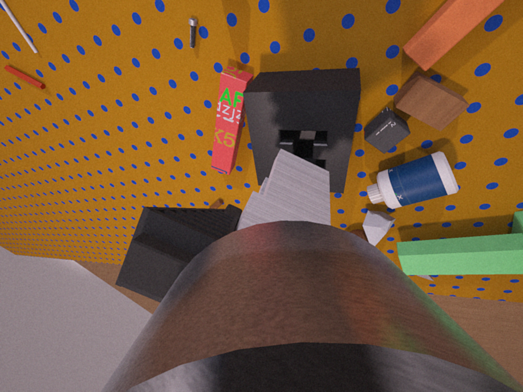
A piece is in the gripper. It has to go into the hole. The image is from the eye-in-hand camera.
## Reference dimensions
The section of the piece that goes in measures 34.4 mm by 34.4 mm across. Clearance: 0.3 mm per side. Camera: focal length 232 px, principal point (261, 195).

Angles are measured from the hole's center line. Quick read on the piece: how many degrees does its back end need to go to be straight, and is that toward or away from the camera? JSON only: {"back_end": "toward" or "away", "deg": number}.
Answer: {"back_end": "away", "deg": 7}

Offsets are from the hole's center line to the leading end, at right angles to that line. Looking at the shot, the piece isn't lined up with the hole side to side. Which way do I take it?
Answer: Right

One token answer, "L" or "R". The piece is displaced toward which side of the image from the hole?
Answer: L

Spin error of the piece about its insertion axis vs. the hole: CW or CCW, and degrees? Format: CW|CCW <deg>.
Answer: CW 28

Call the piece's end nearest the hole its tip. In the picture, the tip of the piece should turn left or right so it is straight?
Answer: right
